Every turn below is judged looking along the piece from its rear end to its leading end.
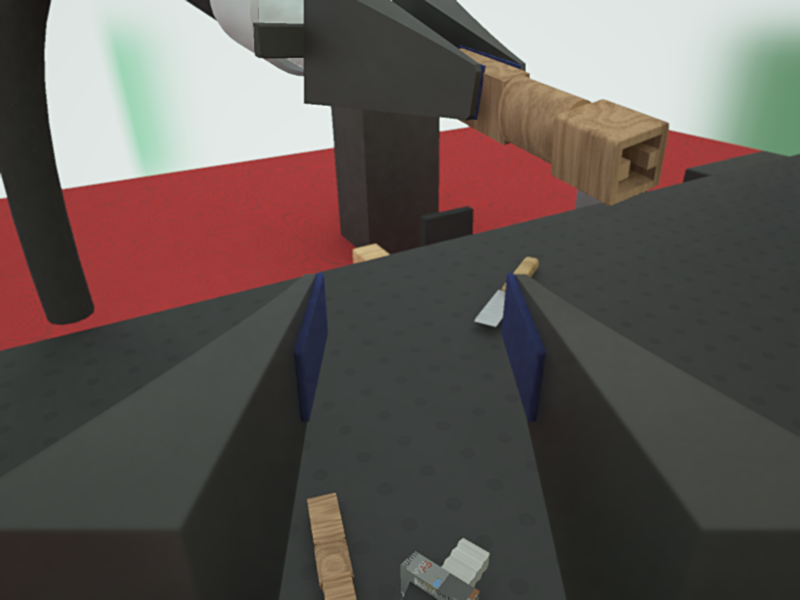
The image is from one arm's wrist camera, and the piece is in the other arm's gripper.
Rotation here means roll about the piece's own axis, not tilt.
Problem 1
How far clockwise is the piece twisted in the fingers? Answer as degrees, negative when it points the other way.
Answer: +14
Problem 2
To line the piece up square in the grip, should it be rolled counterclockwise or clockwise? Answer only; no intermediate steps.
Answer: Counterclockwise
